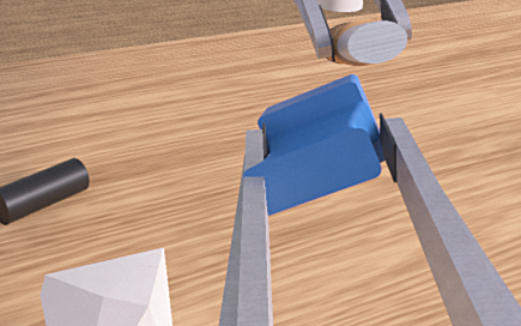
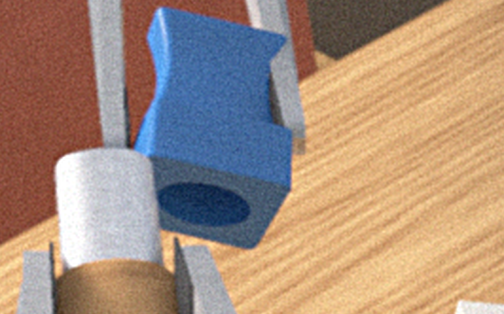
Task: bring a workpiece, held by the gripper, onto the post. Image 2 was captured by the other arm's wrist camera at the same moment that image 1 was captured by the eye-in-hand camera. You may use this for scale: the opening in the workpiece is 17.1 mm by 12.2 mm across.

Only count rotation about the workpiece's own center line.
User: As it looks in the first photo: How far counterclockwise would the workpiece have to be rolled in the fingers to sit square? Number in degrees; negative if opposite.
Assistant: -18
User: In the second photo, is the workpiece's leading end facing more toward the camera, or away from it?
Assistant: toward
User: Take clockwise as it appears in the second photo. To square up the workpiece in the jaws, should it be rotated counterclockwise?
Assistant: yes
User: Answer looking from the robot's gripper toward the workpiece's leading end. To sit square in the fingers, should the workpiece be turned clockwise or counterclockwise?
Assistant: clockwise
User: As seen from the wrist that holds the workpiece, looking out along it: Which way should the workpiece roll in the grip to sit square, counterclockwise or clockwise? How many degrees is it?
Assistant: 18° clockwise
